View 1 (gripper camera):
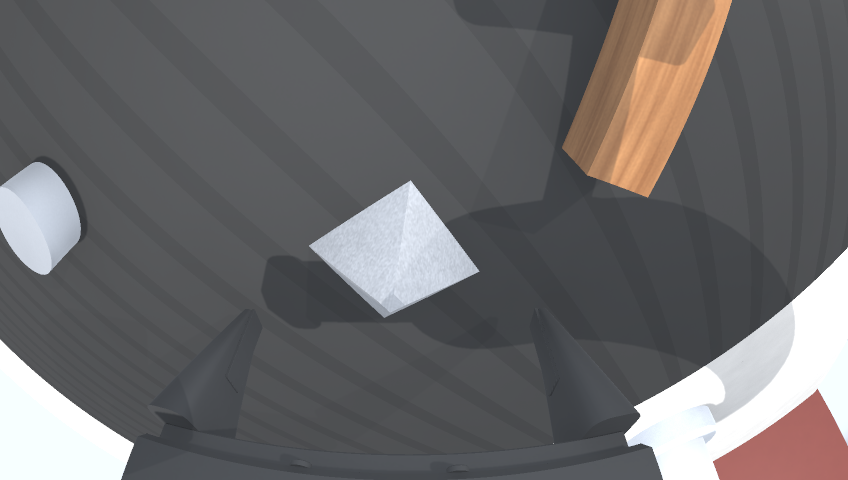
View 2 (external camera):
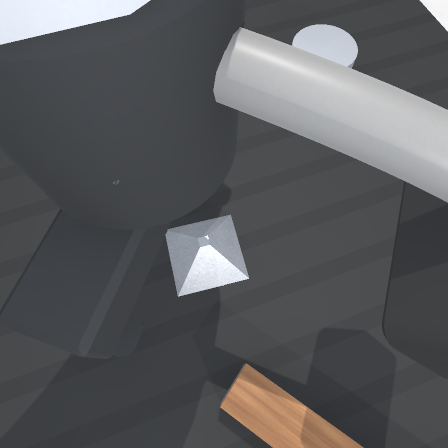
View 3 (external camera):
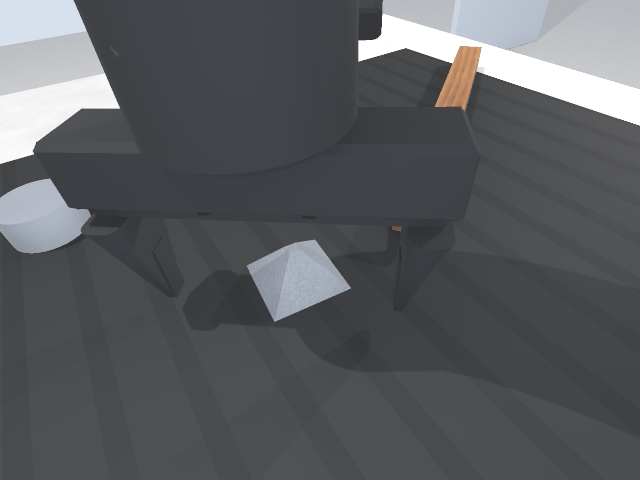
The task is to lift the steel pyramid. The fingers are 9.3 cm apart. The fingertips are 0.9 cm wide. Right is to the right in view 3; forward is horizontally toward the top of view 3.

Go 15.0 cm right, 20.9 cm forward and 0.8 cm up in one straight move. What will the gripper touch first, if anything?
Nothing
